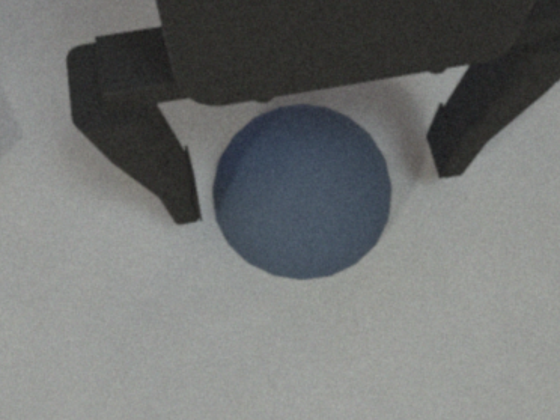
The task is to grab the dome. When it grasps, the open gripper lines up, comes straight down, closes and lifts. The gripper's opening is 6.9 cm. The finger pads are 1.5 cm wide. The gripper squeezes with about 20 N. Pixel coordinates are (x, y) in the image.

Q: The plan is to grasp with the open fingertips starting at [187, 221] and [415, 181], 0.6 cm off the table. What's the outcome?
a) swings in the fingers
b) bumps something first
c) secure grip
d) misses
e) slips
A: c
